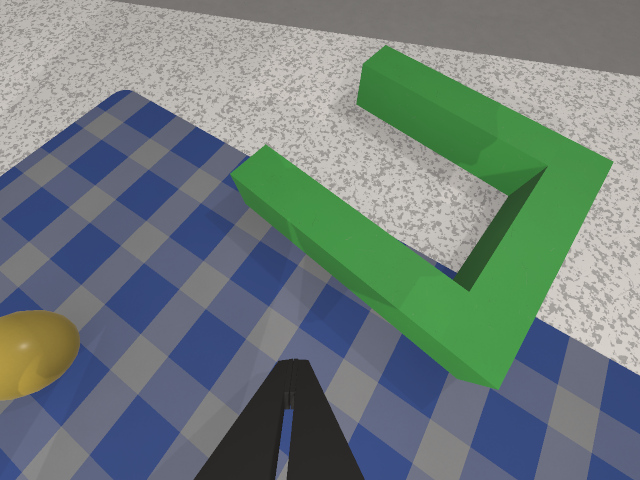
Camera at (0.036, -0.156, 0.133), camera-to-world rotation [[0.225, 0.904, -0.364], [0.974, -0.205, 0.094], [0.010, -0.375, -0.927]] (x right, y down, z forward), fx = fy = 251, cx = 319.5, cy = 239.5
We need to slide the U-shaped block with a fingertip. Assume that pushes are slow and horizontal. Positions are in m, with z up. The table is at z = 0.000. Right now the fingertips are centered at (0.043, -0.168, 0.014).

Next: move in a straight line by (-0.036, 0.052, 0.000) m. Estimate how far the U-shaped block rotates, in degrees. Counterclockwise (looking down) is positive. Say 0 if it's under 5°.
0
